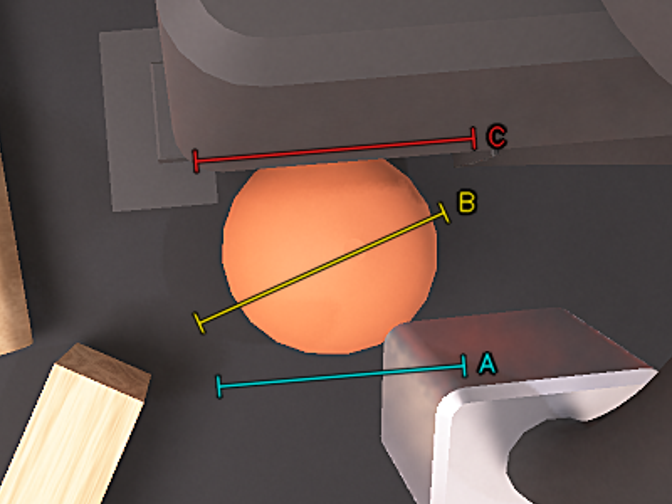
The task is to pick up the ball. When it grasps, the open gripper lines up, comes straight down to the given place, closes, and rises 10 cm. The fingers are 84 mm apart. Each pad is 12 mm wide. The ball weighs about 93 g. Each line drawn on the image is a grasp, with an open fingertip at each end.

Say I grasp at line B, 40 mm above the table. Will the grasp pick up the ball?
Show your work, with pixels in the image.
Open fingertips: [199, 323] and [444, 212]
Way in: clear.
The fingers overlap it by 27 mm from their tips.
Width at the pads: 64 mm
Once gripped, the pads press on it about 10° from head-on.
Weight: about 93 g
Center of mass: [325, 248], 4 mm horizontally from the middle of where it's gripped
The pads can hold that.
Answer: Yes.
